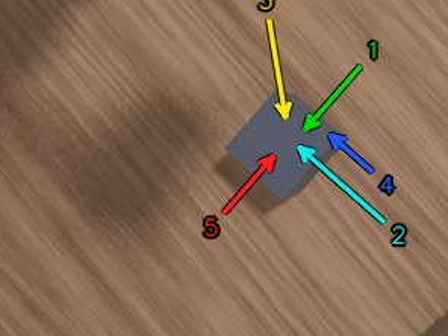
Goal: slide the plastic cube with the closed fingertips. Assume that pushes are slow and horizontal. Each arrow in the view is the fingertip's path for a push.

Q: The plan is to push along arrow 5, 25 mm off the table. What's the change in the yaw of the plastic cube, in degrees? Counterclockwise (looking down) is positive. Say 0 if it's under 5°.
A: 0
